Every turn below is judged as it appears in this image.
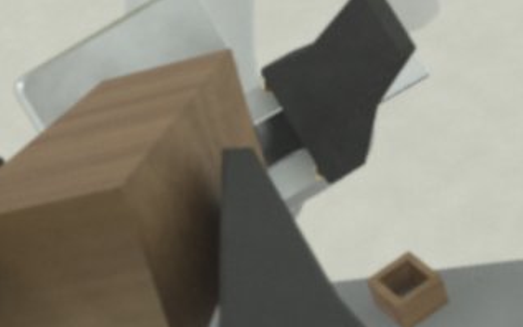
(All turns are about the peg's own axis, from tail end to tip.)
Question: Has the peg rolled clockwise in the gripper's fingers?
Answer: no
